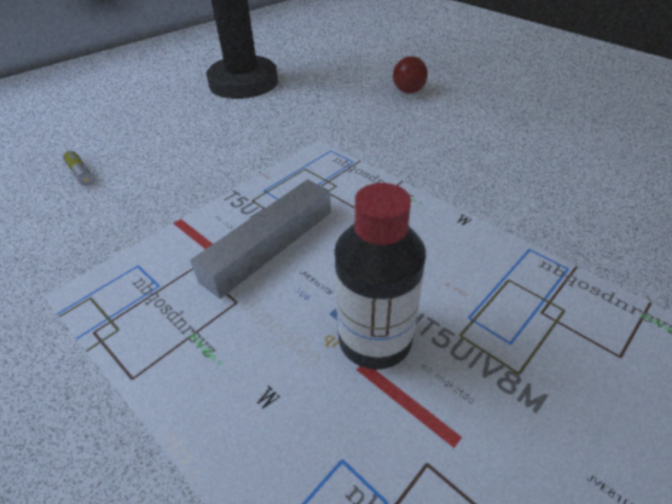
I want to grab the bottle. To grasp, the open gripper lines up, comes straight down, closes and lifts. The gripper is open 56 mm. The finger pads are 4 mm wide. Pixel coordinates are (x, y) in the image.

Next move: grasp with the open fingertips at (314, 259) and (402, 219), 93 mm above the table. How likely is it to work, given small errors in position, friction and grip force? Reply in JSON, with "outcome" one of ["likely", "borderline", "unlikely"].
{"outcome": "borderline"}
